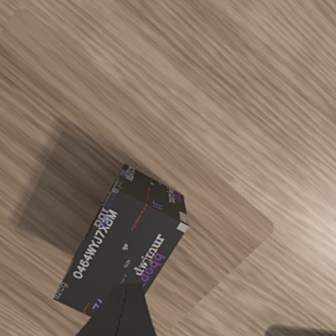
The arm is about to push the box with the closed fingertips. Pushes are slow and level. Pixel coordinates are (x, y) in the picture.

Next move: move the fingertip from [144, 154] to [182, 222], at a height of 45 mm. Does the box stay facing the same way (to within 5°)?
No
